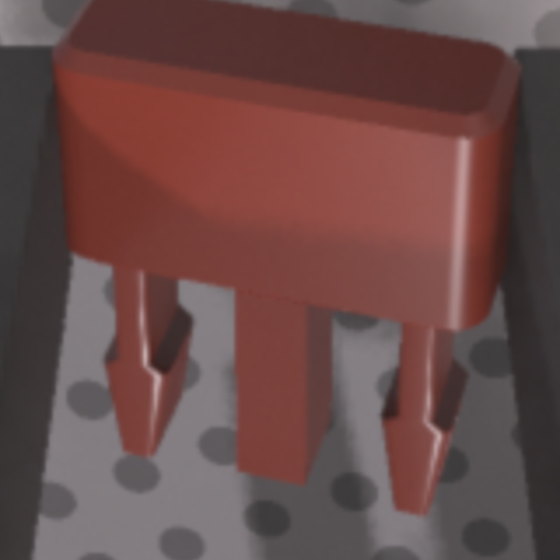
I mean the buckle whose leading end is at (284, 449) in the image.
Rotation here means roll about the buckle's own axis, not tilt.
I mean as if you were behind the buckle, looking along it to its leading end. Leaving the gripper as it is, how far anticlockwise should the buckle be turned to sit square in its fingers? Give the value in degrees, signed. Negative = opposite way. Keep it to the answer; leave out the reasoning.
16

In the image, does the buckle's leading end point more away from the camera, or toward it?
Away

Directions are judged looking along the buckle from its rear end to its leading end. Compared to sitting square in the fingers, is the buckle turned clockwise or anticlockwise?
Clockwise
